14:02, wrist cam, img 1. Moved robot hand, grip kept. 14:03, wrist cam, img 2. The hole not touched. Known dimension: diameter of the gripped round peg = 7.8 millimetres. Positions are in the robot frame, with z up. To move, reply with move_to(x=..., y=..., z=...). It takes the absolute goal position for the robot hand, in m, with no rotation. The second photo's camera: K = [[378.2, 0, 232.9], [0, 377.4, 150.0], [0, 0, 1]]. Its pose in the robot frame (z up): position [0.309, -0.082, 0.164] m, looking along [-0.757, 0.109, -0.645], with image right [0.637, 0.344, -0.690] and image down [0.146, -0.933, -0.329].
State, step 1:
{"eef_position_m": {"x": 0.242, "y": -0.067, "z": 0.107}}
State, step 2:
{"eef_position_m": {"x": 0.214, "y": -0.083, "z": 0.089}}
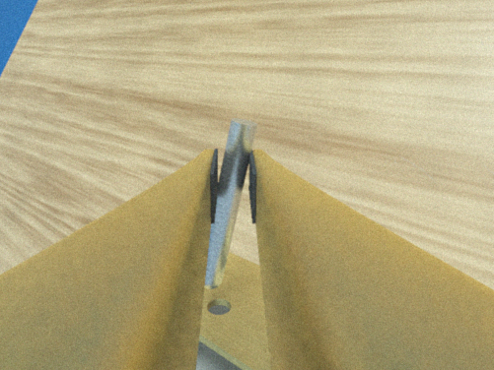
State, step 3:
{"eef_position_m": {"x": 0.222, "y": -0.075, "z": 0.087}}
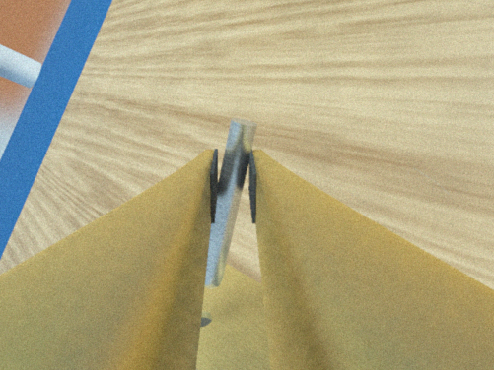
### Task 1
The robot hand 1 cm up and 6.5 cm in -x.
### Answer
move_to(x=0.157, y=-0.075, z=0.097)
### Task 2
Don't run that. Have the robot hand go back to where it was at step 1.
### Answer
move_to(x=0.242, y=-0.067, z=0.107)
